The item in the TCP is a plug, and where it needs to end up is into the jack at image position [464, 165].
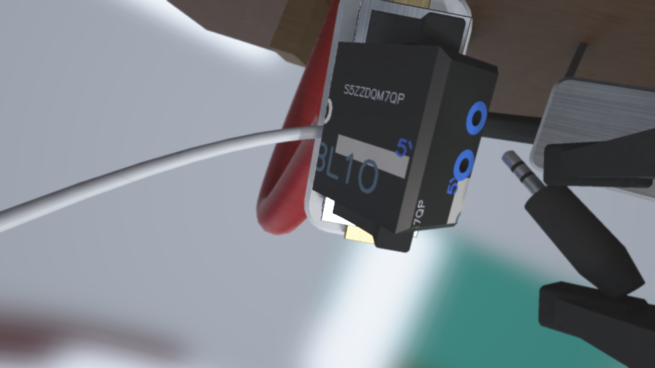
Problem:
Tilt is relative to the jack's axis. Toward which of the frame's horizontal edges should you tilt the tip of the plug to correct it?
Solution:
Toward the bottom edge
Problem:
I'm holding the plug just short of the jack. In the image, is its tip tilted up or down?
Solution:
Up
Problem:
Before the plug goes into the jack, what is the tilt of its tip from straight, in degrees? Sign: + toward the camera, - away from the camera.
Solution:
-3°
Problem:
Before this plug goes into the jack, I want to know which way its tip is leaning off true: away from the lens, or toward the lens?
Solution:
Away from the lens
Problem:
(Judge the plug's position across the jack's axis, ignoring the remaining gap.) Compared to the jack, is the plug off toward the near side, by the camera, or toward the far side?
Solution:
Toward the far side, 5 mm.
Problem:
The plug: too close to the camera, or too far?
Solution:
Too far
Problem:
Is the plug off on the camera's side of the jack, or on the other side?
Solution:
the other side
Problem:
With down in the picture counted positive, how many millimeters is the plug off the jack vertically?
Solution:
-6 mm
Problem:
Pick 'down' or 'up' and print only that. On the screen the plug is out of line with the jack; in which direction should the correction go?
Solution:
down
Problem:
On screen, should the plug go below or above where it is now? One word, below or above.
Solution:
below
